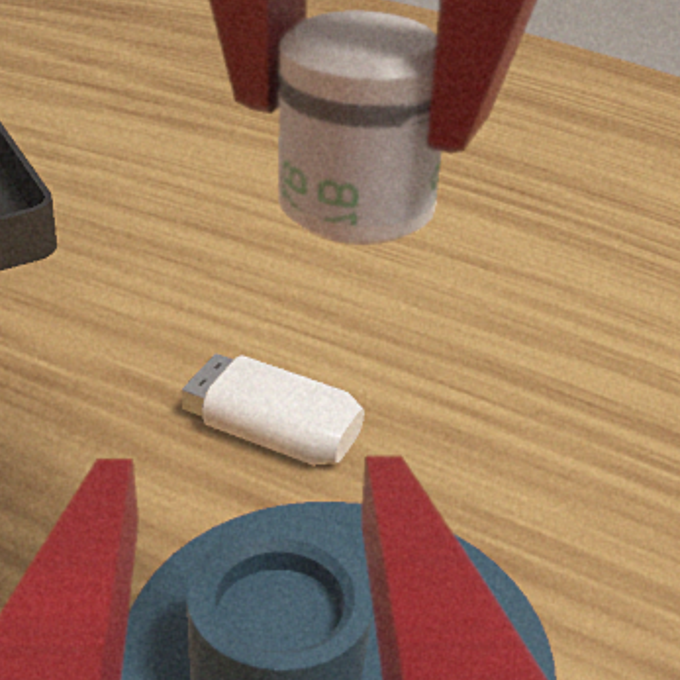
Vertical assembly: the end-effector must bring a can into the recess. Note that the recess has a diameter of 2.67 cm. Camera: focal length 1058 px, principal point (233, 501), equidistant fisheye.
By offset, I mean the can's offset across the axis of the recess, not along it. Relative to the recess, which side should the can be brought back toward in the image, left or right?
Left
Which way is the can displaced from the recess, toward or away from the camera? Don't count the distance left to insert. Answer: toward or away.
away
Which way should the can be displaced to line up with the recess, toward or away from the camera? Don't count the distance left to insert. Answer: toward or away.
toward
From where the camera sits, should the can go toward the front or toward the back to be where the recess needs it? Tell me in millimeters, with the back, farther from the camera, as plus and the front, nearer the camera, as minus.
-2 mm
